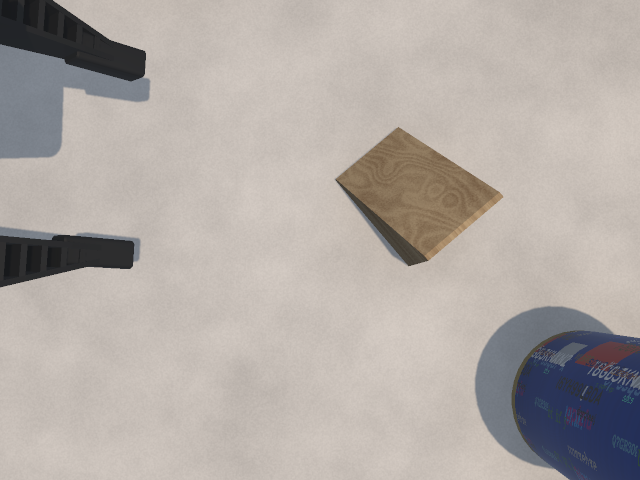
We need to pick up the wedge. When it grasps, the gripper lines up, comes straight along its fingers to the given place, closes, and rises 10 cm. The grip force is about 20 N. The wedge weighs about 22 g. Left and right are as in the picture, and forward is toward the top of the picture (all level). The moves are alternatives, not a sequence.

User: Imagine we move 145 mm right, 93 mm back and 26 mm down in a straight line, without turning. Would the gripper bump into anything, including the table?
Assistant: Yes

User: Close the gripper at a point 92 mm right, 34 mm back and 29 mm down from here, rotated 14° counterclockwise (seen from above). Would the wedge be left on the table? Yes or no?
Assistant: Yes

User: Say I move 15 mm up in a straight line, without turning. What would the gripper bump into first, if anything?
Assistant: Nothing
